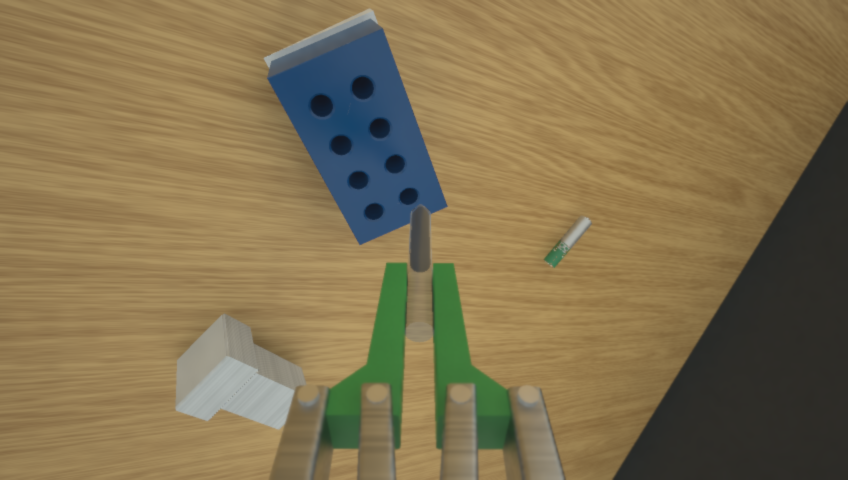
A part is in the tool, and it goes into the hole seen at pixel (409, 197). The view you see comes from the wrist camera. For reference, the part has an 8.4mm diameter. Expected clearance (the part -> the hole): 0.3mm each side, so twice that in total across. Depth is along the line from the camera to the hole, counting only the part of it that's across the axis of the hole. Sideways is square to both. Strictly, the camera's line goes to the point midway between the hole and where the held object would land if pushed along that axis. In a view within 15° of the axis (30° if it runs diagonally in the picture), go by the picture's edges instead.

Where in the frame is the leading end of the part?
[420, 206]

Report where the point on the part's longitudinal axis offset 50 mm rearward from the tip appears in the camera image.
[419, 283]

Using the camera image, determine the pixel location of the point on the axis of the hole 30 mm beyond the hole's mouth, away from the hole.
[424, 229]

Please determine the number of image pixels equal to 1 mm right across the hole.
2.1

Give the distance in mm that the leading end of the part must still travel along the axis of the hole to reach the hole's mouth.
23 mm

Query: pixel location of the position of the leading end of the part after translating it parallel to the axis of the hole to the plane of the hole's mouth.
[408, 182]

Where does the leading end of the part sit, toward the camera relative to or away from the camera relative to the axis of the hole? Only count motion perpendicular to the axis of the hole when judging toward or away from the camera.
Toward

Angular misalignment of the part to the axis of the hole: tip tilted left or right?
Right

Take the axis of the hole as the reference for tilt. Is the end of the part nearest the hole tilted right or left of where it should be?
right
